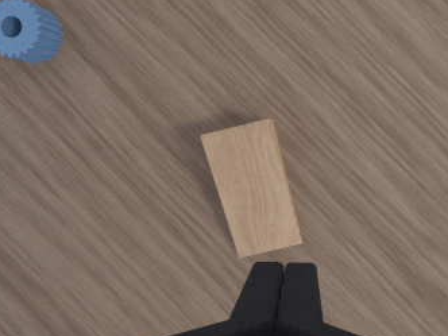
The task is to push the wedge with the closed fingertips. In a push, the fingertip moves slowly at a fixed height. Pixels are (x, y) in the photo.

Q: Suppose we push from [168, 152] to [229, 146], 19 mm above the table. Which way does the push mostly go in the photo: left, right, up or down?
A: right

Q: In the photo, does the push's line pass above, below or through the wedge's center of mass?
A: Above it

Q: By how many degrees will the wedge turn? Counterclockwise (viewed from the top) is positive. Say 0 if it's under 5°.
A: -22
